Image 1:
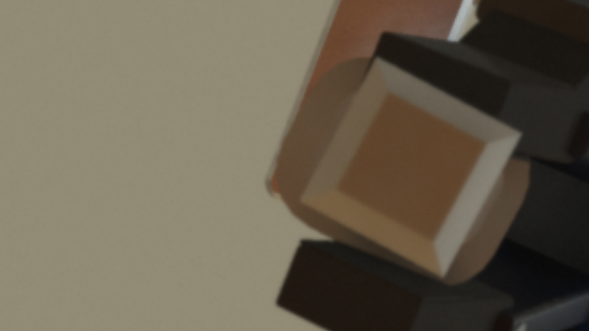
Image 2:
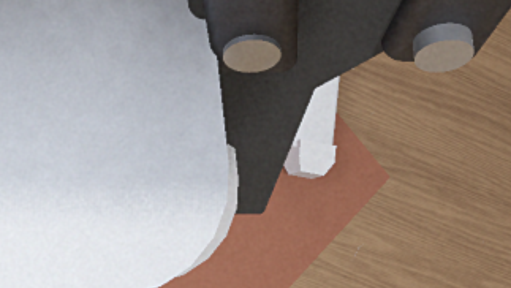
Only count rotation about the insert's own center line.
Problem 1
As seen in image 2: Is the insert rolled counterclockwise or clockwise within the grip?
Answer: Counterclockwise

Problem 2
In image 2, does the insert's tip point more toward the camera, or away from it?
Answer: Away

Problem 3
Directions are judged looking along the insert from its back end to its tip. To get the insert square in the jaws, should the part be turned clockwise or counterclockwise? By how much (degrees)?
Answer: 7° clockwise

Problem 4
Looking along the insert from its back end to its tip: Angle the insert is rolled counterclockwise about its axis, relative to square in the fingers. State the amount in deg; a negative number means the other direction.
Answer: 7

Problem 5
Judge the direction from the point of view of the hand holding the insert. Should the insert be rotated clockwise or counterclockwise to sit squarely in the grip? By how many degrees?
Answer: 7° clockwise

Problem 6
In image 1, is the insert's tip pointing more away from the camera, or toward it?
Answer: Toward
